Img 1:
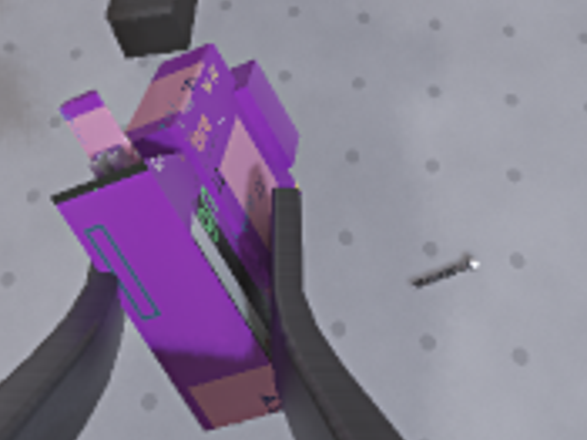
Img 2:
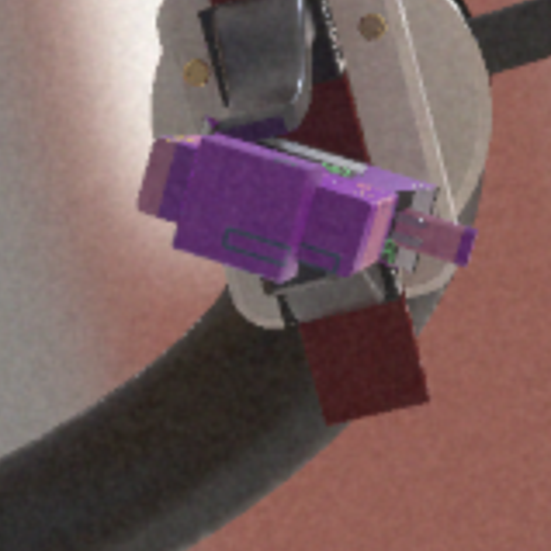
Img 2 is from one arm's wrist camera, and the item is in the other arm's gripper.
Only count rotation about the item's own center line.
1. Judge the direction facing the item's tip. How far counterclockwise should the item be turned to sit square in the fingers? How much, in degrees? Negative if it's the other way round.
+30

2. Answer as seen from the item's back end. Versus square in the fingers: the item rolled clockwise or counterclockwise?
Counterclockwise

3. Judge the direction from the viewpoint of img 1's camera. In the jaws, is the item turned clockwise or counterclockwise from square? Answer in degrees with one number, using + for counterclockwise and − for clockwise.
+30
